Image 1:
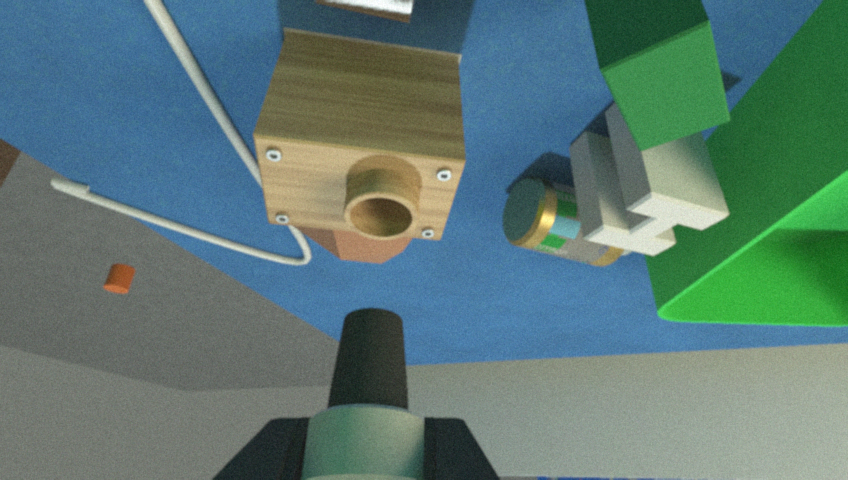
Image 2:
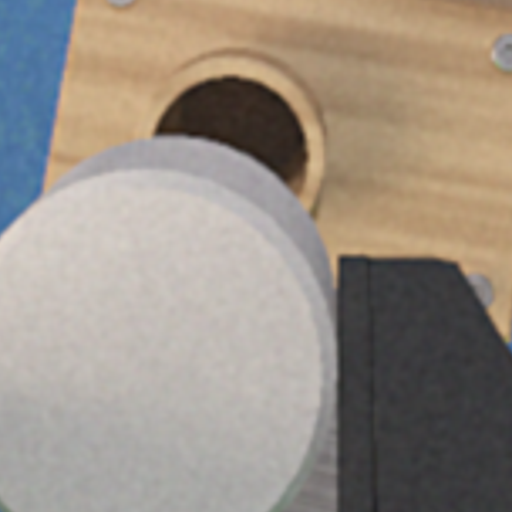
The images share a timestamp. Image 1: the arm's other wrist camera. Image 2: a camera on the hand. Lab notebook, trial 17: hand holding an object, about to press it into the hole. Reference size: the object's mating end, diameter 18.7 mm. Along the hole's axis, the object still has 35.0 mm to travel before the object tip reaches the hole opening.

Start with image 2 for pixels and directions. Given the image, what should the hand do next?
It's lined up and straight, so slide it straight in.

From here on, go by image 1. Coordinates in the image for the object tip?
(373, 321)

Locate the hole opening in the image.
(381, 218)

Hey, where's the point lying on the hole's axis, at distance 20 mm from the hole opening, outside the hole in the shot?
(377, 273)

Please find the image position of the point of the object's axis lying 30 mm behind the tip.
(365, 443)

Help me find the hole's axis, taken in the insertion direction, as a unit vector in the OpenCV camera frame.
[0.00, -0.81, 0.59]

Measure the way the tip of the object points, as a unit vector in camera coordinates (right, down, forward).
[-0.01, -0.81, 0.59]

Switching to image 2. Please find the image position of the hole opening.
(228, 157)

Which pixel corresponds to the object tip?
(202, 230)

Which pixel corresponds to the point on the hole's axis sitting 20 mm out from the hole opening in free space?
(214, 194)

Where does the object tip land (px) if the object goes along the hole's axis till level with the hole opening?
(229, 158)

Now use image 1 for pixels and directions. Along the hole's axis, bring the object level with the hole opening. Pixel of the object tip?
(381, 218)
